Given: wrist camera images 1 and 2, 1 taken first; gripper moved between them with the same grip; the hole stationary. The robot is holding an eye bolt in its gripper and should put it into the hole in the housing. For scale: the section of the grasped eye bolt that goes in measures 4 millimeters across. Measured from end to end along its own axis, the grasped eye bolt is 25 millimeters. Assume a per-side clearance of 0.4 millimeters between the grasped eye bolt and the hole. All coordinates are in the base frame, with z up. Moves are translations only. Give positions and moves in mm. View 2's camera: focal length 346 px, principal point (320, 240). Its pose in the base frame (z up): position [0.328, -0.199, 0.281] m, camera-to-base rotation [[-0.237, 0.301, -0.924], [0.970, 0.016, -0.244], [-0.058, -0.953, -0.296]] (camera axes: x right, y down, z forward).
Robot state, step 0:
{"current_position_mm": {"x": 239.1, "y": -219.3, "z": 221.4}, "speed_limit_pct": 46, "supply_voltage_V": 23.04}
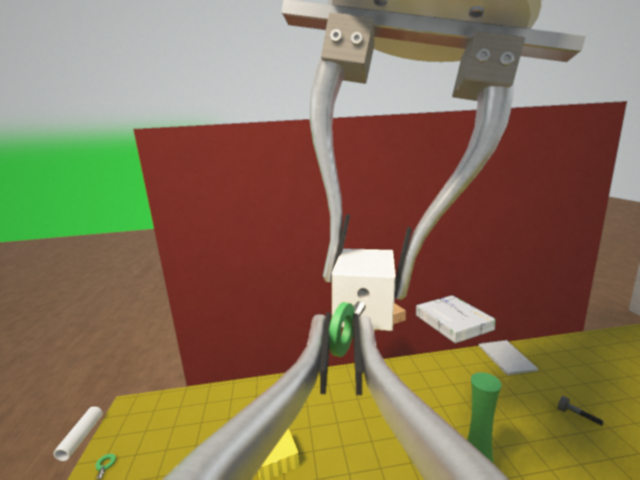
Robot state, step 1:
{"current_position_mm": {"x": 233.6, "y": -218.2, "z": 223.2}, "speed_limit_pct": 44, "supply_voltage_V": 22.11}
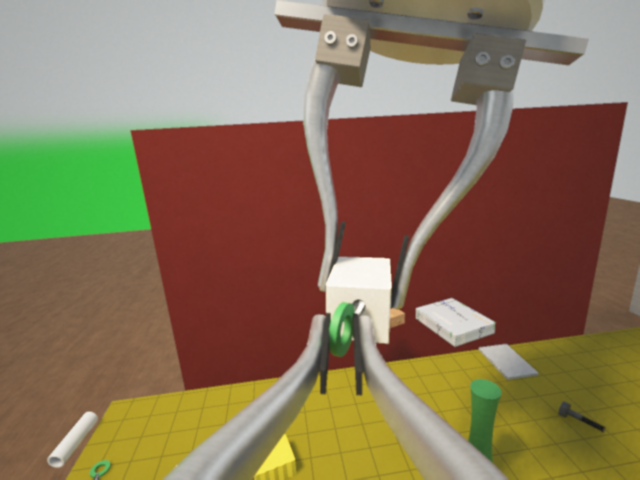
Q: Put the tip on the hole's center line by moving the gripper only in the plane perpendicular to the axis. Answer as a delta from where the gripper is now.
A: {"x": 0.1, "y": -0.9, "z": -0.5}
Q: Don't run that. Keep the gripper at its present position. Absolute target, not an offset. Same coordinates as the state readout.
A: {"x": 233.6, "y": -218.2, "z": 223.2}
